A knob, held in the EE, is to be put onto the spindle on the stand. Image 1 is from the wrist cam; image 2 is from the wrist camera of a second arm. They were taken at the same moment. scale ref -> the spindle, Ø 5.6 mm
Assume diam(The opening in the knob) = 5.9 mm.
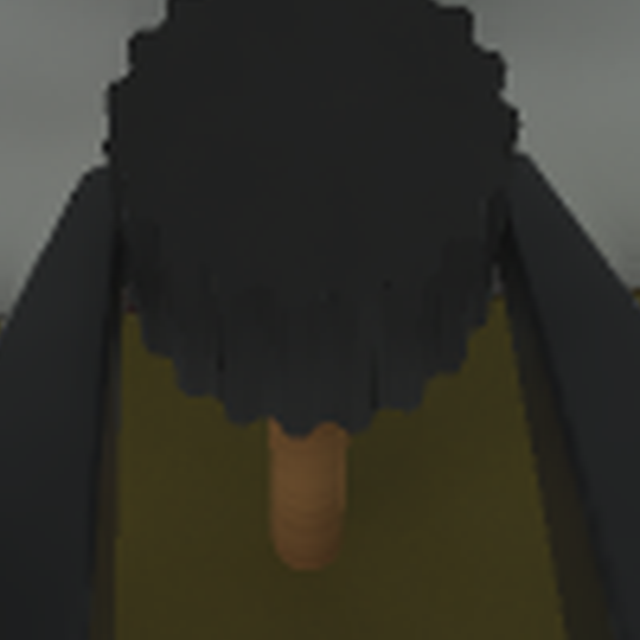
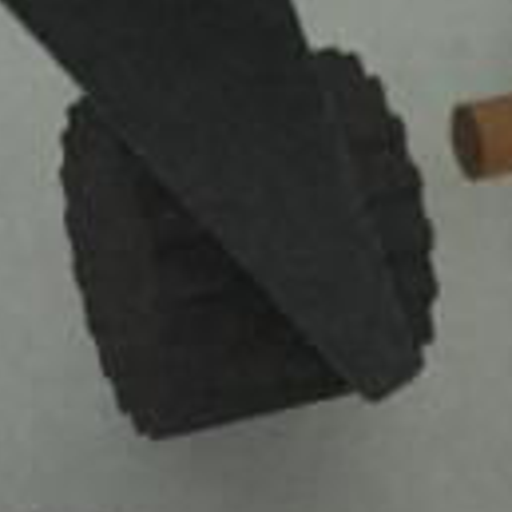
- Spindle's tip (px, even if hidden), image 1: x=309, y=376
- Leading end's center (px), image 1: x=309, y=266
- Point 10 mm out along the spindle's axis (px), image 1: x=309, y=312
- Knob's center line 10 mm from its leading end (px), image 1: x=310, y=192
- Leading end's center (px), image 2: x=365, y=214
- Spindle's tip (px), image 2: x=467, y=142
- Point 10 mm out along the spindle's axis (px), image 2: x=336, y=170
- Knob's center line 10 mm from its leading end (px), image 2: x=232, y=243
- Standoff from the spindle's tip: 7.5 mm
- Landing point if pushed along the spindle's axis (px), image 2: x=462, y=193
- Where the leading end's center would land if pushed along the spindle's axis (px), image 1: x=309, y=316
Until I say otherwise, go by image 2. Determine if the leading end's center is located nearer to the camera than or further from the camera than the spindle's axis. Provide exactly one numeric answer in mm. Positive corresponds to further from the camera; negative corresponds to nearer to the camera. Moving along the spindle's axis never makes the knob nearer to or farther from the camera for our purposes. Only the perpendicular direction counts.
2.8
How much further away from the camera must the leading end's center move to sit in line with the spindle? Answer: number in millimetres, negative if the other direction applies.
-2.8
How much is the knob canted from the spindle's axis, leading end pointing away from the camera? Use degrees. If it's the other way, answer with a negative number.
0
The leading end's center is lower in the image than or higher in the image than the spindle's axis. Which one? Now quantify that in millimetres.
Lower, 3.4 mm
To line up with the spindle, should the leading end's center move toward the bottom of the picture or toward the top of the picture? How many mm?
Up, 3.4 mm
